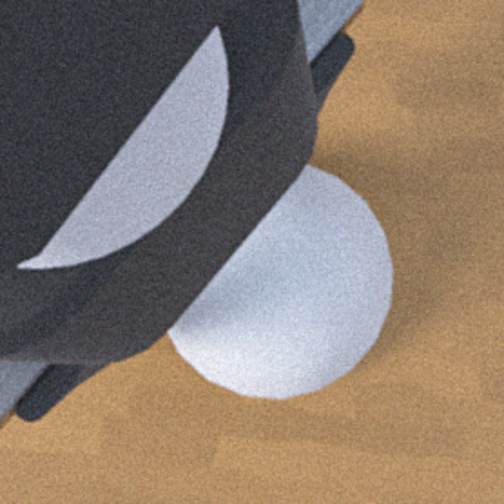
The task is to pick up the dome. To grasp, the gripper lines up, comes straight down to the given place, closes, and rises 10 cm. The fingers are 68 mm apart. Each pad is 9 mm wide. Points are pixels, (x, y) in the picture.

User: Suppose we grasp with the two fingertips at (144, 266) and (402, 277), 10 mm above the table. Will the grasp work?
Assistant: Yes.
